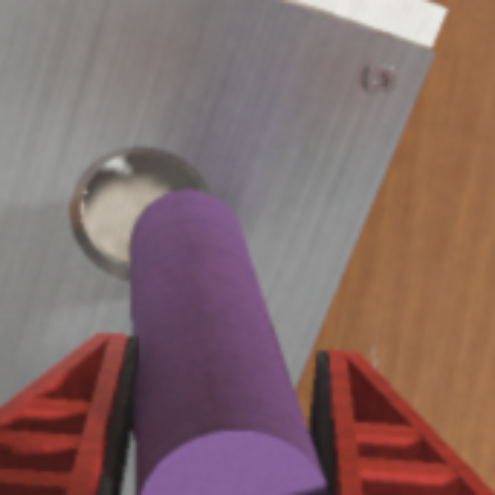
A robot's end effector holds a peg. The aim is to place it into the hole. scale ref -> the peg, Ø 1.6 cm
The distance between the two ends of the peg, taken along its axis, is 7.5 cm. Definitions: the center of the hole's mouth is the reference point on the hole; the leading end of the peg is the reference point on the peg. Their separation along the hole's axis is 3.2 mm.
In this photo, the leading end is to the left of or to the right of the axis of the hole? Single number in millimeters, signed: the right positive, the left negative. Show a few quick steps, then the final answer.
Leading end at [186, 245], hole at [142, 216]
Gap along the axis ≈ 3.2 mm
Pushed straight in, it lands at [188, 236]
Its miss has a component of 48.6 px to the right
Scale that way ≈ 7.07 px/mm
Offset = 48.6 / 7.07 = 6.9 mm
So: +6.9
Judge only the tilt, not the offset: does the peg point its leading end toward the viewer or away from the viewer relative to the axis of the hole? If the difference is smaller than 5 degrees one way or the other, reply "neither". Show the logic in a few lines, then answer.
Leading end at [186, 245]
50 mm back along its center line: [212, 392]
If it were straight, that would be at [154, 434]
The difference has a component of 50.5 px toward the viewer
At about 8.51 px/mm, that's 50.5 / 8.51 = 5.9 mm
Its rear end leans asin(5.9 / 50) = 7° that way, so its leading end points away from the viewer
So: Away
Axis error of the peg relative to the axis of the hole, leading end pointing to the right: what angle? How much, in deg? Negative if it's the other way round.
-5
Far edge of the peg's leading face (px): [175, 298]
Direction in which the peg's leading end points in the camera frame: [-0.07, -0.31, 0.95]
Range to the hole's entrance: 17.4 cm
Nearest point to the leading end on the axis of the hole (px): [140, 225]
